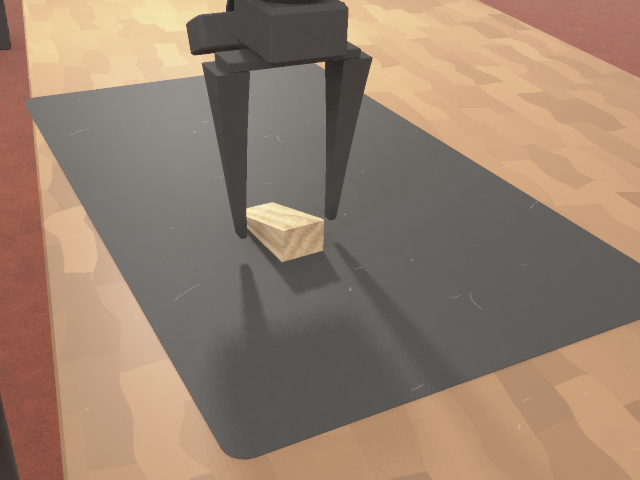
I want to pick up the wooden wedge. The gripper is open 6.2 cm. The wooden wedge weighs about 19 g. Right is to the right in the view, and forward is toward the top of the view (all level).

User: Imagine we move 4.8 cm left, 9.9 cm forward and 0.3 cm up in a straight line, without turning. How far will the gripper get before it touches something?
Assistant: All the way
